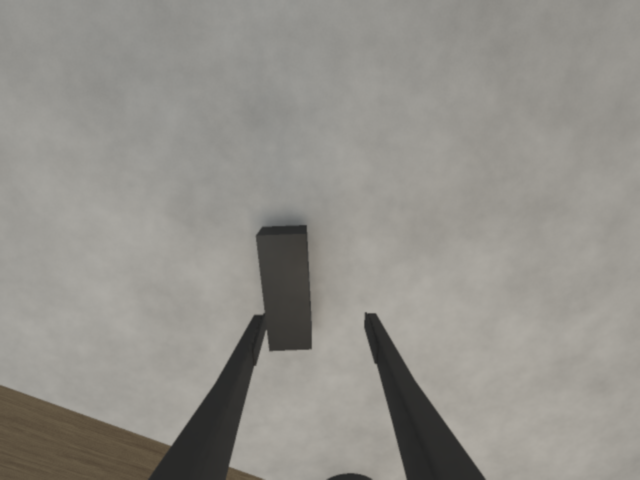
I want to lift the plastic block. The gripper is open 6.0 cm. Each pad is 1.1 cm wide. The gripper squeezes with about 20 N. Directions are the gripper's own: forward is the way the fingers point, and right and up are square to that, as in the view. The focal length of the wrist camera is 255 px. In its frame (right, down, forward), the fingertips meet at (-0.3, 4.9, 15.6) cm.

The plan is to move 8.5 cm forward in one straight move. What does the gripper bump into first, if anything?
The plastic block

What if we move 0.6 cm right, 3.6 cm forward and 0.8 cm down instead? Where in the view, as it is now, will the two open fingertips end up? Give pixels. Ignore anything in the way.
(283, 299) and (362, 299)

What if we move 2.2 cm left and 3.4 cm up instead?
(223, 269) and (329, 268)
